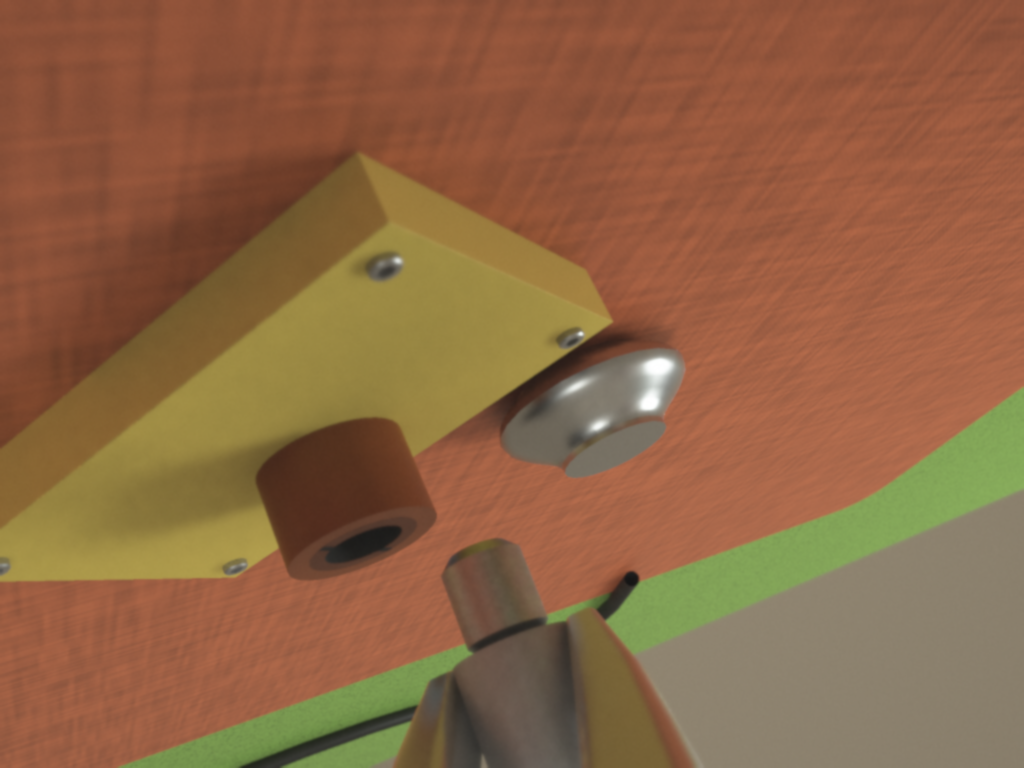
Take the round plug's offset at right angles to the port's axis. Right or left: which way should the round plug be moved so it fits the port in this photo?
left
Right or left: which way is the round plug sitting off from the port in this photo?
right
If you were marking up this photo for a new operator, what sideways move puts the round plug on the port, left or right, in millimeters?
Left, 14.4 mm
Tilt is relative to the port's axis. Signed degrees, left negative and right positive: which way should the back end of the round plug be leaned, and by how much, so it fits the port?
+2°
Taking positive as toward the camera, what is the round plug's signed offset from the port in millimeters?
+11.0 mm
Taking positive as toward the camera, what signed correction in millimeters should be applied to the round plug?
-11.0 mm
